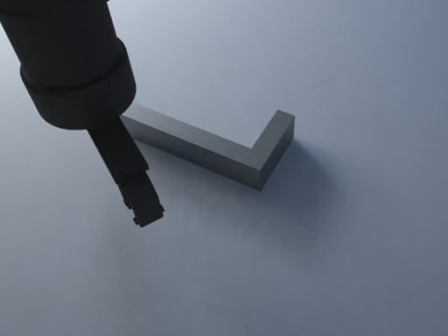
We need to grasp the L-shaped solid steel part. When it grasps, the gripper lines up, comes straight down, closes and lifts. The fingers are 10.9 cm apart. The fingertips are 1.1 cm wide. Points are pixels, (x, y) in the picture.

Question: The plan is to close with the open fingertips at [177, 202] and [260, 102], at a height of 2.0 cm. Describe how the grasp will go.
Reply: It's held firmly, and lifts cleanly.
